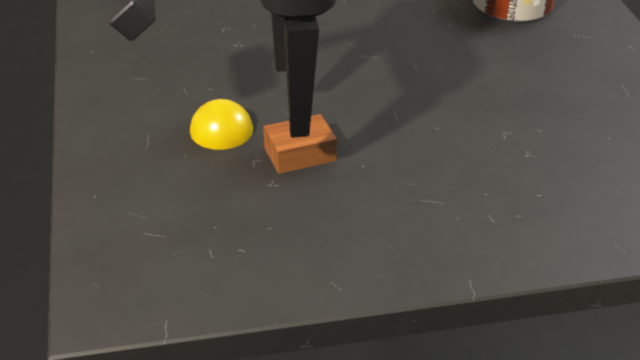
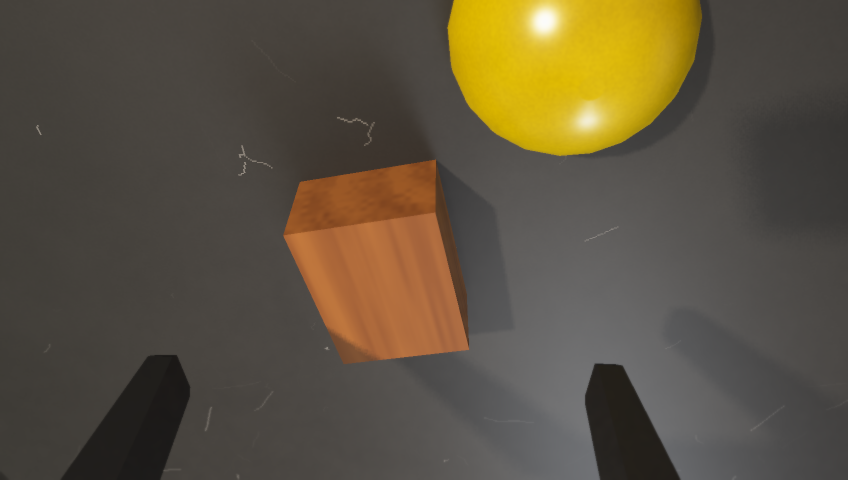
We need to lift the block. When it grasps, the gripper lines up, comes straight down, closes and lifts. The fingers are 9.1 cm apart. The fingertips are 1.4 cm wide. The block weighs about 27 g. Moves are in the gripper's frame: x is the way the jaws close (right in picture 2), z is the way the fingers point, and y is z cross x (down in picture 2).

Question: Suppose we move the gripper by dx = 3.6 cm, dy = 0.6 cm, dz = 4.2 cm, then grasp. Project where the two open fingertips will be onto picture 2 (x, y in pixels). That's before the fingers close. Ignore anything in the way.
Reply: (365, 266) and (687, 272)

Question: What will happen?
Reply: A finger hits the block on the way in.
